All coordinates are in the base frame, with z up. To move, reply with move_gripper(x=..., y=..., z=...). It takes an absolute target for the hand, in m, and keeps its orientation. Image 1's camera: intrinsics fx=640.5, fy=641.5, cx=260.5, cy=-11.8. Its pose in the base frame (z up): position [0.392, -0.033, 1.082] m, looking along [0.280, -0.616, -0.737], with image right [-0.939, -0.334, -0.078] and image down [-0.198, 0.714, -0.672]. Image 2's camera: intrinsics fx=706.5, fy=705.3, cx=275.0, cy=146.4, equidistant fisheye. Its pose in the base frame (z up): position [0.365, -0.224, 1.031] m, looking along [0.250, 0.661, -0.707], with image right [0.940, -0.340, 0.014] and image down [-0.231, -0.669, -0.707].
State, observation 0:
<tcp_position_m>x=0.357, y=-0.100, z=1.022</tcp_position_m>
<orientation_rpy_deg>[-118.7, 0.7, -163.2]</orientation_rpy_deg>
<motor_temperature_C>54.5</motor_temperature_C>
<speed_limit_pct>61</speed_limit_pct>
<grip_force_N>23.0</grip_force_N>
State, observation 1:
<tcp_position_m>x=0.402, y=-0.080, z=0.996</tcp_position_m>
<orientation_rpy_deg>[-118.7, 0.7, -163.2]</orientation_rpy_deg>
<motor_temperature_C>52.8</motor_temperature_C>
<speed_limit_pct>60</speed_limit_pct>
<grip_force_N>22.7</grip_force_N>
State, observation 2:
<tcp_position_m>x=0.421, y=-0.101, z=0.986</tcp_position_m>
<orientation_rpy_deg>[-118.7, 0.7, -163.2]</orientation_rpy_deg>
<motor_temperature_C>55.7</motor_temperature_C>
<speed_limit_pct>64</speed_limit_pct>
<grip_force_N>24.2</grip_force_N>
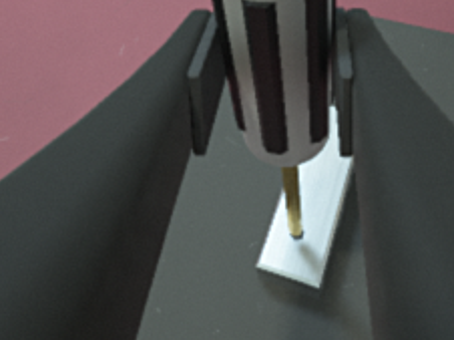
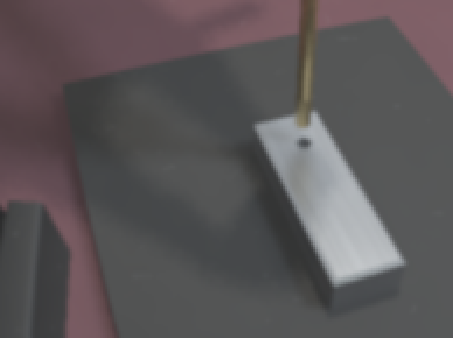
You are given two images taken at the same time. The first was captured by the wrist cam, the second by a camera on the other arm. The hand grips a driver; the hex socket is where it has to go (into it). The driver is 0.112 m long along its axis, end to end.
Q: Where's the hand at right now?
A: x=0.421, y=-0.101, z=0.986

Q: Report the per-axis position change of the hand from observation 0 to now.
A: x=0.064, y=-0.001, z=-0.036

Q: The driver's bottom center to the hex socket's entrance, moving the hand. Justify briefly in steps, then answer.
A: Now at x=0.421, y=-0.101, z=0.986
Move by x=0.000, y=-0.001, z=-0.006
x: 0.421 + 0.000 = 0.421
y: -0.101 - 0.001 = -0.102
z: 0.986 - 0.006 = 0.980
Answer: move_gripper(x=0.421, y=-0.102, z=0.980)

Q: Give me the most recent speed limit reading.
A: 64%
